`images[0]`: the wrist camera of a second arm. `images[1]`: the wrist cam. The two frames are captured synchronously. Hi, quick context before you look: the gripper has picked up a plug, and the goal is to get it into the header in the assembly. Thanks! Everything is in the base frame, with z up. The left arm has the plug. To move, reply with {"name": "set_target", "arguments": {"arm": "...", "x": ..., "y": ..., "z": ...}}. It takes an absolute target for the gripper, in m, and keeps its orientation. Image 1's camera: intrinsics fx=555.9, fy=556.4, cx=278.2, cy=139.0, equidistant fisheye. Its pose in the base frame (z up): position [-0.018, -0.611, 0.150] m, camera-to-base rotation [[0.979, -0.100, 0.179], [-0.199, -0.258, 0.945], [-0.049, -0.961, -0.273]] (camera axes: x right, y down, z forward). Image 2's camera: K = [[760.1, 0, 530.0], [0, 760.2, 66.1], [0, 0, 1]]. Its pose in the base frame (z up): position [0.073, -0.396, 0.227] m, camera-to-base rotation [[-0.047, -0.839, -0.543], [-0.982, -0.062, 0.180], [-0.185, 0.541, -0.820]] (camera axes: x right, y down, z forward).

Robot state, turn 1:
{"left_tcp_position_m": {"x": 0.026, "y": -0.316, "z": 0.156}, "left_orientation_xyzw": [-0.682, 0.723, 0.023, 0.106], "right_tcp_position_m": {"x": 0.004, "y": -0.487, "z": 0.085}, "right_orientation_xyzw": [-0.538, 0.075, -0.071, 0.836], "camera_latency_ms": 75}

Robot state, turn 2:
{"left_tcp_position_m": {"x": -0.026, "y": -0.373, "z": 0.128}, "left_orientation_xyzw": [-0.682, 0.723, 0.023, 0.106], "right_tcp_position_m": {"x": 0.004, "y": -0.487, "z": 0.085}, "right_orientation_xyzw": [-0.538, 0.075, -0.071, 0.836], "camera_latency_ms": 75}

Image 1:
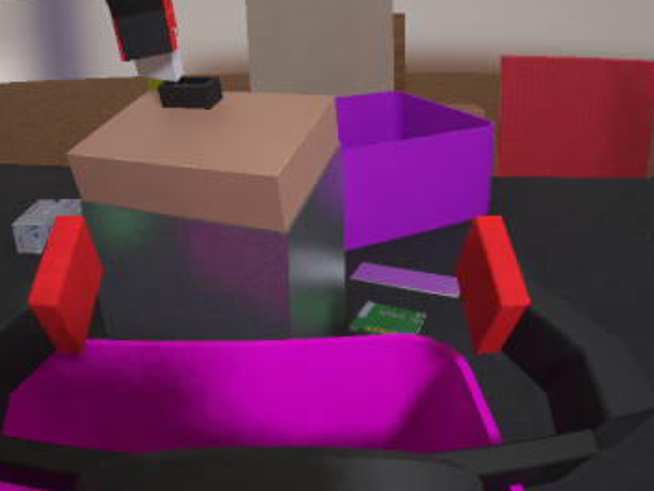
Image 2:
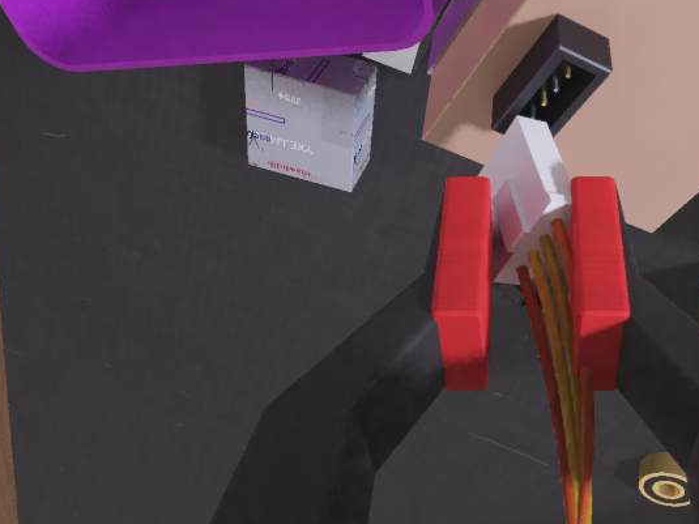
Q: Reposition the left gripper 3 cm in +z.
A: {"name": "set_target", "arguments": {"arm": "left", "x": -0.026, "y": -0.373, "z": 0.158}}
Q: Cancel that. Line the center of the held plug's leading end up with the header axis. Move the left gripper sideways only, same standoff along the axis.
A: {"name": "set_target", "arguments": {"arm": "left", "x": -0.015, "y": -0.382, "z": 0.128}}
